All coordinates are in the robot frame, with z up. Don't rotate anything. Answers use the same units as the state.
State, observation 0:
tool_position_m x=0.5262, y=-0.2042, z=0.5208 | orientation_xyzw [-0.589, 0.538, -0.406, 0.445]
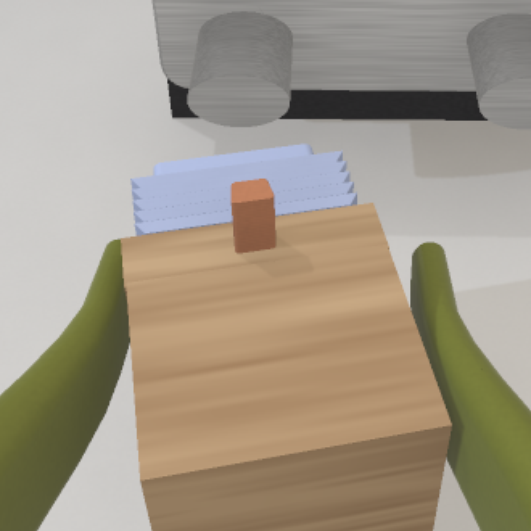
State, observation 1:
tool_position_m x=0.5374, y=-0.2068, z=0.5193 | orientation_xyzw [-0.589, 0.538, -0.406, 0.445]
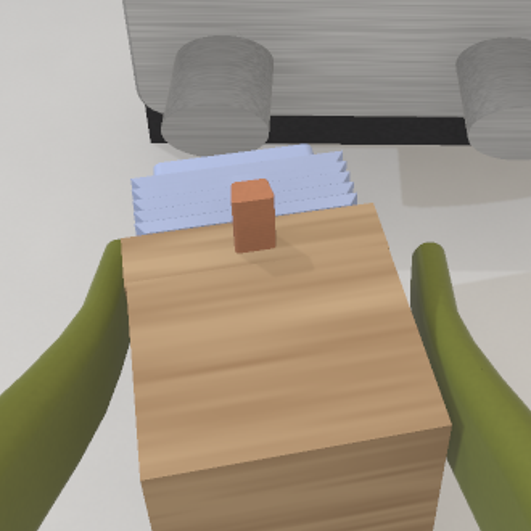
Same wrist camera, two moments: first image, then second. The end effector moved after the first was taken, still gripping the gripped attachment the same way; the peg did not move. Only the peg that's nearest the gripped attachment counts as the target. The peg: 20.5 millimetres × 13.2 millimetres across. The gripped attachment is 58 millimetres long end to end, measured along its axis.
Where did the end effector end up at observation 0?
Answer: x=0.5262, y=-0.2042, z=0.5208
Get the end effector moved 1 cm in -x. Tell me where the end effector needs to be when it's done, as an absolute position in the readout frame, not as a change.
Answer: x=0.5274, y=-0.2068, z=0.5193
